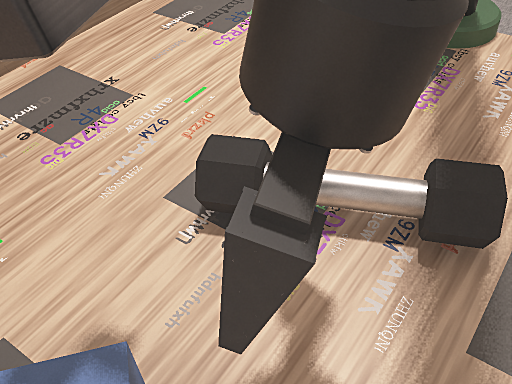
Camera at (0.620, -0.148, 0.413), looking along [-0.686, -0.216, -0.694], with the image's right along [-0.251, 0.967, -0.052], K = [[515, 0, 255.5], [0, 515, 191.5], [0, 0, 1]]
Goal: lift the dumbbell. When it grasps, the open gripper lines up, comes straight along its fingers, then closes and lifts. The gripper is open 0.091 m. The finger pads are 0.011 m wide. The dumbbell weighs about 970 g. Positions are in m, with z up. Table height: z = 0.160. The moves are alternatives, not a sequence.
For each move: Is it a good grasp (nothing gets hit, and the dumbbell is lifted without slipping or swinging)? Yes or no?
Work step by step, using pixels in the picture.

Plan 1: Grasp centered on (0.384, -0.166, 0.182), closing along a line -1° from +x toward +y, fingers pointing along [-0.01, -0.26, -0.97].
Open fingertips: (328, 249) and (351, 150)
Their height above the table: 0.022 m
Way in: clear.
The fingers overlap it by 0.015 m from their tips.
Width at the pads: 0.024 m
Once gripped, the pads press on it head-on.
Weight: about 970 g
Center of mass: (342, 189)
The pads can hold that.
Answer: Yes

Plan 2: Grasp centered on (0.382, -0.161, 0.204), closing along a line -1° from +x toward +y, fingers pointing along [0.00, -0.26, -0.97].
Open fingertips: (341, 222) and (362, 123)
Their height above the table: 0.044 m
Way in: clear.
Between the pads: nothing. They close 0.008 m short of it.
Answer: No

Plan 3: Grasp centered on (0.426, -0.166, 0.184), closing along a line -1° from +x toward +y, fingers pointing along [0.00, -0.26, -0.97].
Open fingertips: (316, 308) and (343, 189)
Their height above the table: 0.024 m
Way in: a finger hits the dumbbell at (357, 177).
Answer: No
